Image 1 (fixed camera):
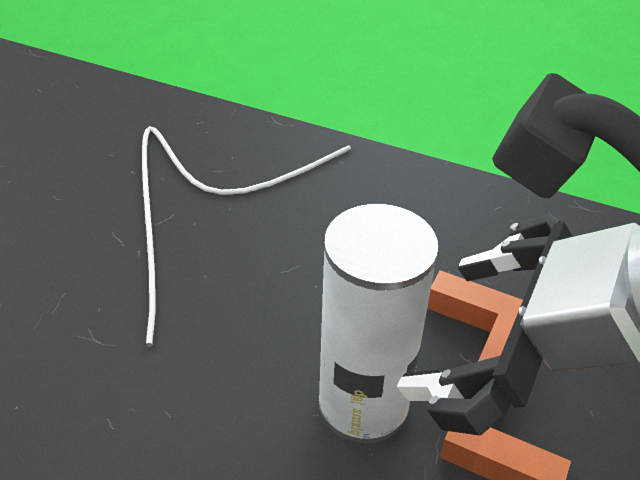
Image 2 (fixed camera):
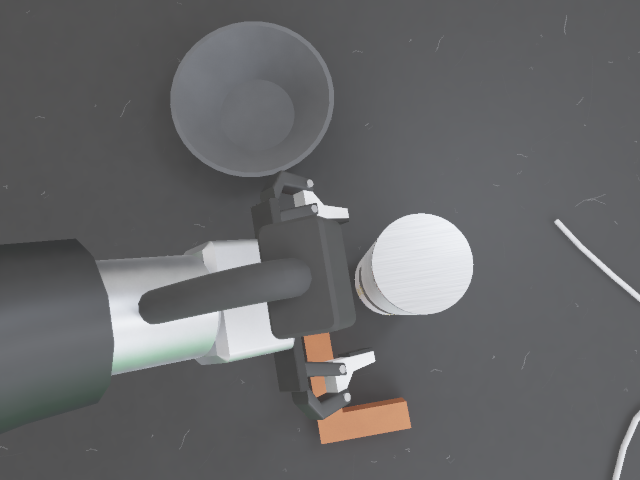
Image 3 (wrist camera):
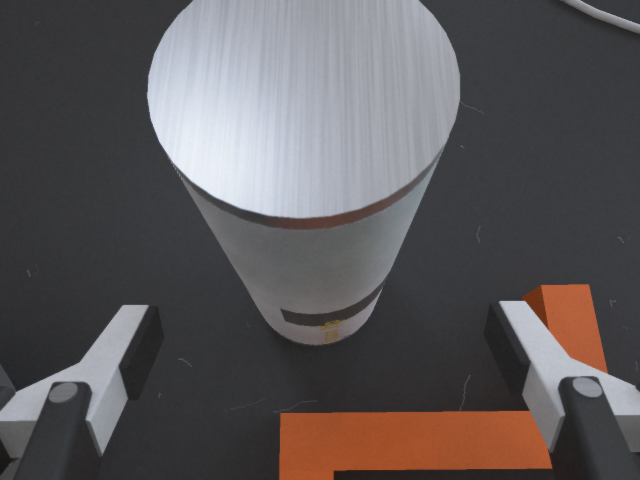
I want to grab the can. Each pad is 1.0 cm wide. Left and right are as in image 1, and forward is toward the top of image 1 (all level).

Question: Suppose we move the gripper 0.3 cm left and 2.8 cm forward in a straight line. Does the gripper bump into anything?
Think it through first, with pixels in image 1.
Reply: Path of the gripper's tip: (437, 324) to (425, 283)
Height above the table: 8.9 cm to 8.9 cm
After 2.1 cm, a finger hits the can at (396, 338).
Answer: Yes.
